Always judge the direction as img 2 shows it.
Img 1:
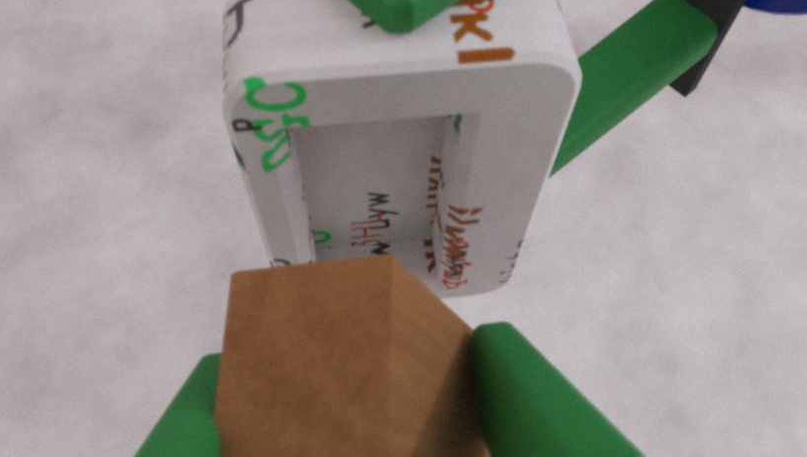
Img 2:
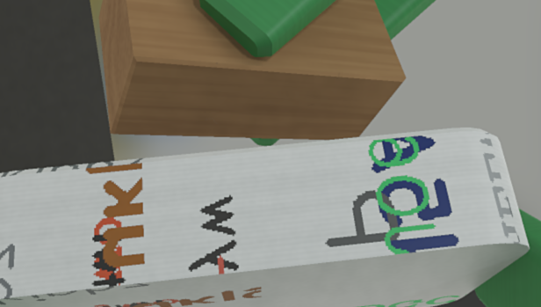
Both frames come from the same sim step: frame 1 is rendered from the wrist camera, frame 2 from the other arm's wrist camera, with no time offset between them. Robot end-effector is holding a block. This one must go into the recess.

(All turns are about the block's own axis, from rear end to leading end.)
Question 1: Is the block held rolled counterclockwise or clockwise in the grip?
Clockwise
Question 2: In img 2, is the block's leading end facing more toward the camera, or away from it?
Toward
